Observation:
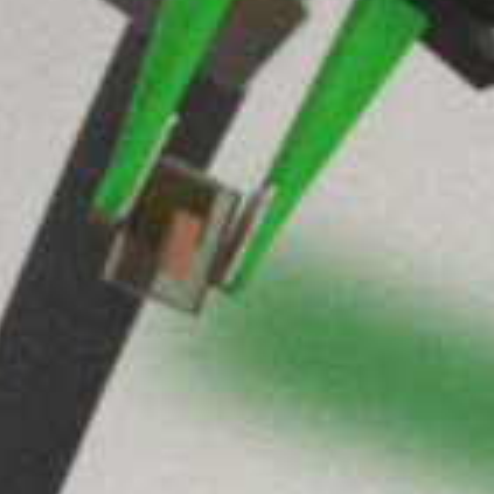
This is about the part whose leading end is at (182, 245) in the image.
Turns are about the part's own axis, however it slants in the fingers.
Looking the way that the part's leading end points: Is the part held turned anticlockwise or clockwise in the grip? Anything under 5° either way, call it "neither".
Clockwise
